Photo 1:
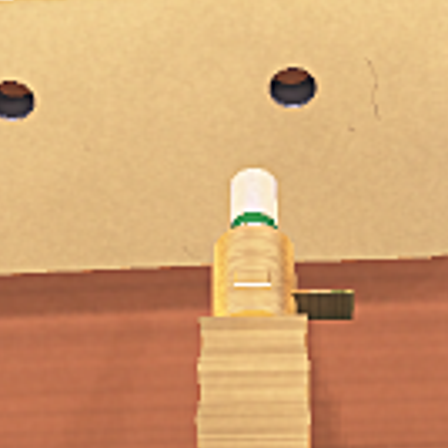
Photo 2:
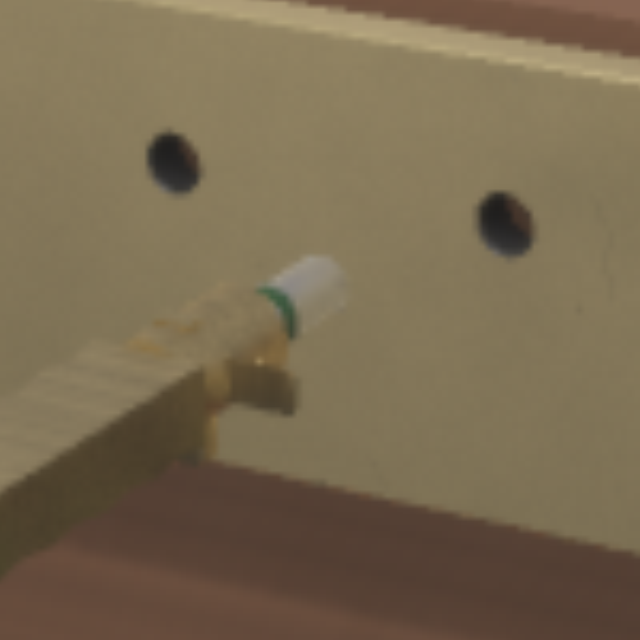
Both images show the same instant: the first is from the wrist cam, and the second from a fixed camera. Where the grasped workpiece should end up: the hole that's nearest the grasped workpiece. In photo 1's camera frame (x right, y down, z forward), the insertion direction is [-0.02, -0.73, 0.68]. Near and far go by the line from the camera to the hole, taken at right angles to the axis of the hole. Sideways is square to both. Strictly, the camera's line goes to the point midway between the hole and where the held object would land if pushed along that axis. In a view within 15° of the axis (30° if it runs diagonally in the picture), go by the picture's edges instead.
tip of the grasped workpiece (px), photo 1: (253, 184)
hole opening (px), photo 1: (292, 88)
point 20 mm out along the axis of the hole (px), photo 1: (301, 192)
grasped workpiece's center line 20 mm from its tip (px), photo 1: (254, 319)
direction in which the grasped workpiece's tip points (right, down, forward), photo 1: [0.01, -0.77, 0.63]
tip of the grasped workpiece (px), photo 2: (324, 282)
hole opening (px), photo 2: (504, 225)
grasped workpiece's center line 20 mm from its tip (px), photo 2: (172, 378)
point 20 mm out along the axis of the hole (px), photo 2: (369, 300)
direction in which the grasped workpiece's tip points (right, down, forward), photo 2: [0.55, -0.27, 0.79]
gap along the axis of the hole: 19 mm
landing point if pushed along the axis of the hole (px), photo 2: (451, 213)
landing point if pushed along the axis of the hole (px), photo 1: (249, 88)
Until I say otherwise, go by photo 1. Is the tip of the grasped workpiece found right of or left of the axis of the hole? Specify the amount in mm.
5 mm left
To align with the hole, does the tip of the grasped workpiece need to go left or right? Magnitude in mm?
5 mm right
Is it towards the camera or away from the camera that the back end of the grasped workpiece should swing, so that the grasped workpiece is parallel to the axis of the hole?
towards
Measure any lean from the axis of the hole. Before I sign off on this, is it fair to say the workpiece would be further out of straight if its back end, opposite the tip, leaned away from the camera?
Yes
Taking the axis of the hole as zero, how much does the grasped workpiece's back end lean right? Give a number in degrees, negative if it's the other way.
-2
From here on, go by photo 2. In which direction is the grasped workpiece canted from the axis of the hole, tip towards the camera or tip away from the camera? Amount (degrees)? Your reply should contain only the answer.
4° towards
